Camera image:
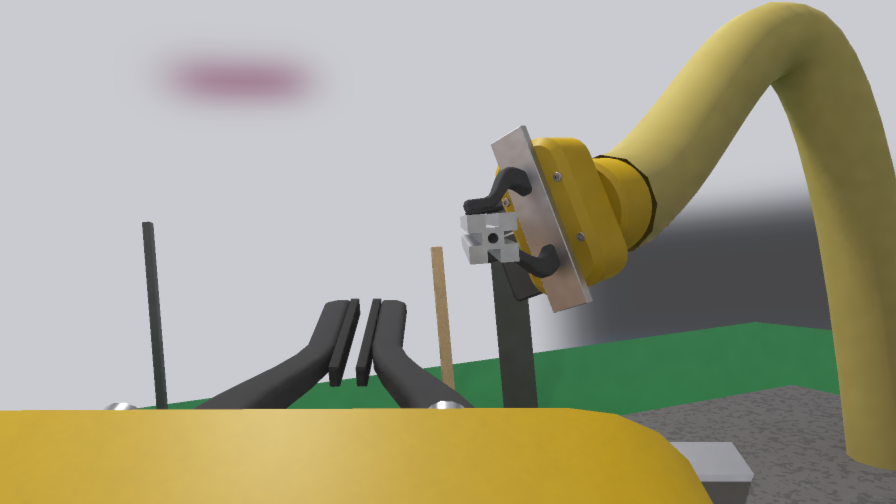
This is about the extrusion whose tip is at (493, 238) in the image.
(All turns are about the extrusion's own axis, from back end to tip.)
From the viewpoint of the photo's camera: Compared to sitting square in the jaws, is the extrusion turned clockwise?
yes

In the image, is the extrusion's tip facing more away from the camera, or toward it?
toward

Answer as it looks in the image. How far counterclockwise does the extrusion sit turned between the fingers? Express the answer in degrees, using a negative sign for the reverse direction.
-16

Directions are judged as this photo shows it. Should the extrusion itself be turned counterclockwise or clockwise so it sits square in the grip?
counterclockwise

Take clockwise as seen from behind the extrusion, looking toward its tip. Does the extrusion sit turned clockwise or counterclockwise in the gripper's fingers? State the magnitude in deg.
counterclockwise, 16 deg
